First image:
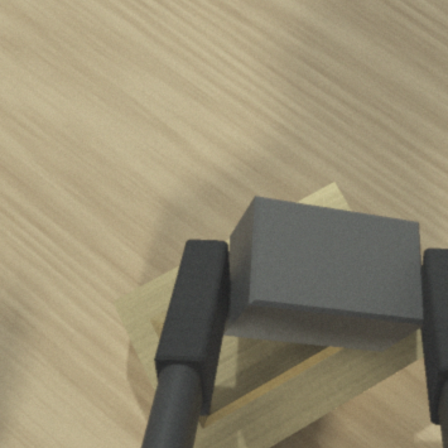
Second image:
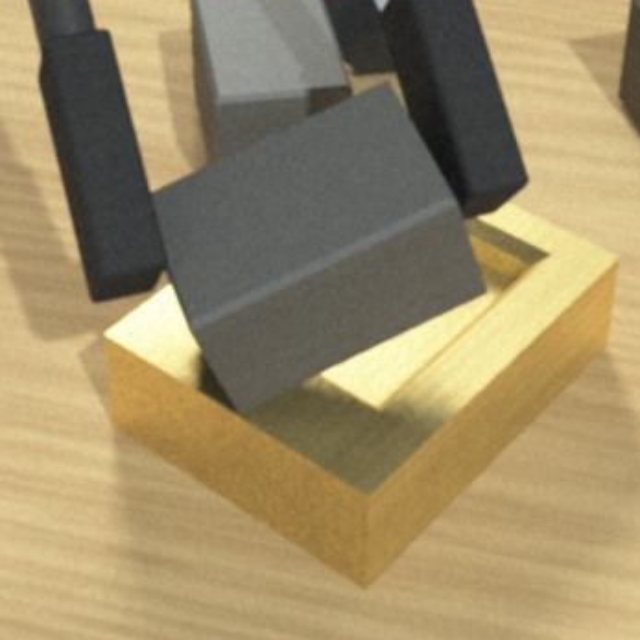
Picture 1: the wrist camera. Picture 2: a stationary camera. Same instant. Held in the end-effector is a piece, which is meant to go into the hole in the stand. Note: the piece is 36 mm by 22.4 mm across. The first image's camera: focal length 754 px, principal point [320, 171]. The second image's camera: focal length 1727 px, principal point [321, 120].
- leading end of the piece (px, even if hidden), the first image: [304, 295]
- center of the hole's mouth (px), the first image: [256, 327]
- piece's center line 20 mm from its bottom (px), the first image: [336, 264]
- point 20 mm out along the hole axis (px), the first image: [247, 316]
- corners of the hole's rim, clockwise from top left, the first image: [160, 322], [302, 244], [351, 333], [206, 416]
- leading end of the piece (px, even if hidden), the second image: [334, 292]
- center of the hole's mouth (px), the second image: [391, 286]
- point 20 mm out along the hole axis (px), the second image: [396, 174]
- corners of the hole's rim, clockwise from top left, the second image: [242, 318], [403, 191], [533, 255], [377, 395]
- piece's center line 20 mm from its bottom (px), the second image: [296, 210]
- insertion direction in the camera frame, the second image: [-0.01, 0.81, 0.59]
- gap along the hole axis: 8 mm
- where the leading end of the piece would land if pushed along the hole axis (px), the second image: [333, 334]
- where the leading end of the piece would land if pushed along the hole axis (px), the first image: [305, 300]

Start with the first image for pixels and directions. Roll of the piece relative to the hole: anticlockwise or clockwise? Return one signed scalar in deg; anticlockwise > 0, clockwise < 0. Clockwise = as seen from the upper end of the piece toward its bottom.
-31

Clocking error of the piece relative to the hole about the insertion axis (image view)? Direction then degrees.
CW 31 deg

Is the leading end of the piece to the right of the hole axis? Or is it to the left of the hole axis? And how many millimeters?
right, 11 mm

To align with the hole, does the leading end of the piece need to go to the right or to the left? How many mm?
left, 11 mm

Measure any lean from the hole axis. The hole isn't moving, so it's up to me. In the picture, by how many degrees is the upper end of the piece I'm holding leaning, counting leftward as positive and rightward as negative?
-20°

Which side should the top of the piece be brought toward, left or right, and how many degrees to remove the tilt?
Left, 20°

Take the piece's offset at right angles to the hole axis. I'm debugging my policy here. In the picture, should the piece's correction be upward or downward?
Downward

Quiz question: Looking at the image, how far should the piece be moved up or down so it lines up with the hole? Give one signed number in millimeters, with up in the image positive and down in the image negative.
-6 mm

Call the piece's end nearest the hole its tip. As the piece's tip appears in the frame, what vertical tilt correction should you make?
Tip tilted up

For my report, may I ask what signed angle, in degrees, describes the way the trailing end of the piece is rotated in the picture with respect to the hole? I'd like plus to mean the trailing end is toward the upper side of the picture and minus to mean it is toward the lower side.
+10°

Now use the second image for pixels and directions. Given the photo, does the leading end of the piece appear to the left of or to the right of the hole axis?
left

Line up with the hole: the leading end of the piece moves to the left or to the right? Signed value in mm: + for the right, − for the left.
8
